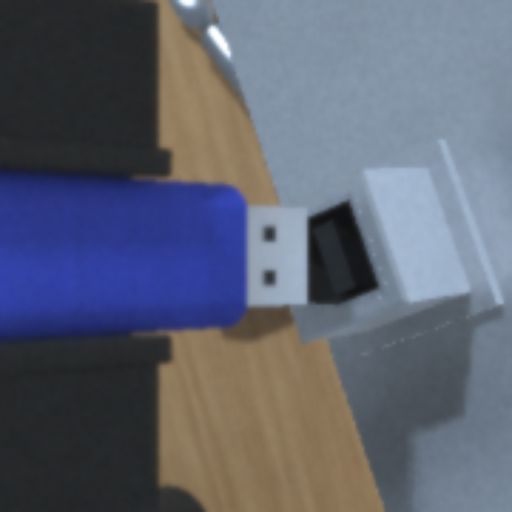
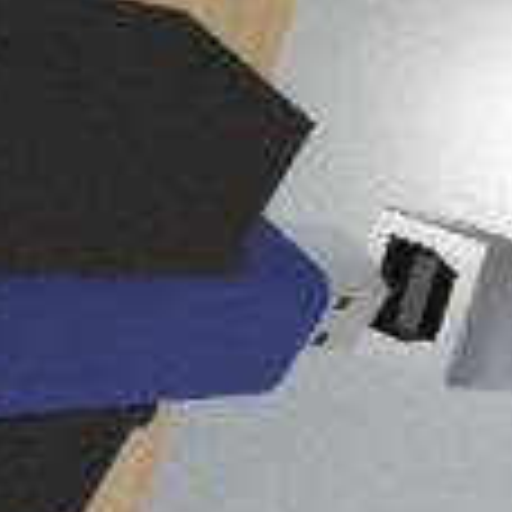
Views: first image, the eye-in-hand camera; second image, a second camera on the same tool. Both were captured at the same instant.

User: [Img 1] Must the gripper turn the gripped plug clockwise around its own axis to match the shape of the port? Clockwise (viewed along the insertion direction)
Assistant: No
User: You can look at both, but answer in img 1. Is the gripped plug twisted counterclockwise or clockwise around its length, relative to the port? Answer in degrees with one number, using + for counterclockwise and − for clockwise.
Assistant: -20
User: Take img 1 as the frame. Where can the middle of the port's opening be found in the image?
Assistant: (329,258)
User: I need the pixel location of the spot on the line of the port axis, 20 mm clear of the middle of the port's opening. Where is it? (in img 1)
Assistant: (204,273)
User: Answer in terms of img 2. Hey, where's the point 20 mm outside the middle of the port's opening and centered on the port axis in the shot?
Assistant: (265,271)
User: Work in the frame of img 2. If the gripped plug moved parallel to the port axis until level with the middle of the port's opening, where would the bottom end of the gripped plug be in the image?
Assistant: (407,300)
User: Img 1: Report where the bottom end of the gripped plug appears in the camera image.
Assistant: (273,256)
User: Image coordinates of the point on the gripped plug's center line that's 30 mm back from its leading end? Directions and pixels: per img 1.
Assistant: (27,255)
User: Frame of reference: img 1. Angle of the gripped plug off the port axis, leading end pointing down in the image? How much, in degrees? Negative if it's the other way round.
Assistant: 4
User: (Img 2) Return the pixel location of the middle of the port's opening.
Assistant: (411,293)
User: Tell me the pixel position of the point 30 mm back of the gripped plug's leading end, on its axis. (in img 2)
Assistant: (84,293)
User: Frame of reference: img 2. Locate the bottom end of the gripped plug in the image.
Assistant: (342,291)
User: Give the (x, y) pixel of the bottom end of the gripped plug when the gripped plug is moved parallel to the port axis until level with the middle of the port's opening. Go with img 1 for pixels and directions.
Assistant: (328,249)
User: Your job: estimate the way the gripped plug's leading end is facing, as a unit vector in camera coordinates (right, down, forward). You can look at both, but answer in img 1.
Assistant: [0.62, 0.00, 0.78]
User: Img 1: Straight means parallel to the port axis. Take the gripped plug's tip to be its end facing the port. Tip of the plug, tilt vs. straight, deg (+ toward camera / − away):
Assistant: 3°
